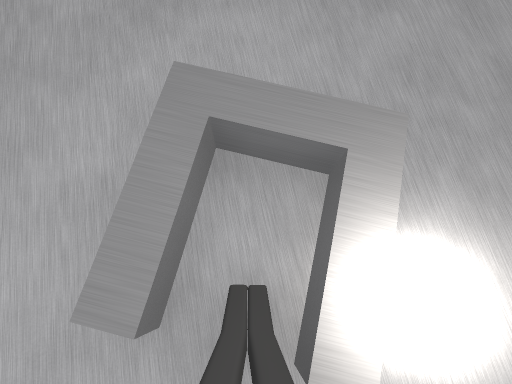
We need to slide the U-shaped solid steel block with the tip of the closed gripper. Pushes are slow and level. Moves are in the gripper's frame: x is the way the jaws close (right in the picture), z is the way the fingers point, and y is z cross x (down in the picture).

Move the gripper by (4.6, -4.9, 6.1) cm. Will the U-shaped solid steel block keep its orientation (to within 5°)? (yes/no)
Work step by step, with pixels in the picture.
The push goes from (247, 295) to (340, 135).
In the picture, it goes mostly up.
The center of mass is at (262, 194). Projected to the push's height, it's at (262, 200).
The push's line passes right of the center of mass.
Pushing up, right of the center of mass, turns it counterclockwise.
Answer: no
